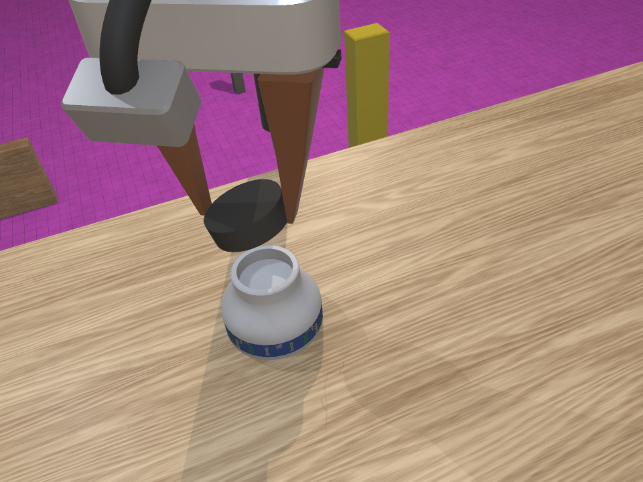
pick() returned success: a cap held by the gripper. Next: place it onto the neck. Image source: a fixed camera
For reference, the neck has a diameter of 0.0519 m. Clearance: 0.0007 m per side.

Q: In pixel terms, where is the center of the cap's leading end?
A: (252, 224)

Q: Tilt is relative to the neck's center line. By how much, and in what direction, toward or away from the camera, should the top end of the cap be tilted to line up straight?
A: 8° toward the camera

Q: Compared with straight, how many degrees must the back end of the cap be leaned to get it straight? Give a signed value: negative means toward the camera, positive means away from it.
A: -8°

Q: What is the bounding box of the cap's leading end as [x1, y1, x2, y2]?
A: [215, 198, 290, 252]

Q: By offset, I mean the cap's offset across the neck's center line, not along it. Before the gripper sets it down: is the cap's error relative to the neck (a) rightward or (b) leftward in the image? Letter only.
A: b

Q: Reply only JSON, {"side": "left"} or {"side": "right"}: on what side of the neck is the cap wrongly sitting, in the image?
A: {"side": "left"}

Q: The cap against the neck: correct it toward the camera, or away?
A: away

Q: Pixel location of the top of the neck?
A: (264, 268)

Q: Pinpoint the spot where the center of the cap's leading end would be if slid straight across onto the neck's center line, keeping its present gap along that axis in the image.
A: (254, 218)

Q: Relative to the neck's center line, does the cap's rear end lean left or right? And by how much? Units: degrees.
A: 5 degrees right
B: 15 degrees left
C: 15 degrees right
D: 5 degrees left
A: B

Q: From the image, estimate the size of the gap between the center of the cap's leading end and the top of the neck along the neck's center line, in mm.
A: 49.9 mm

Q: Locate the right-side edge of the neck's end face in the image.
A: (297, 261)

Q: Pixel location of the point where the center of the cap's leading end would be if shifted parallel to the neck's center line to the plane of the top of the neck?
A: (262, 274)

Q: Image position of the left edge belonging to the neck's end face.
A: (231, 275)

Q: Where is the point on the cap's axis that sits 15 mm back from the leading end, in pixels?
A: (243, 207)

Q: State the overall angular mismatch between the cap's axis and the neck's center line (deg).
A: 17 degrees
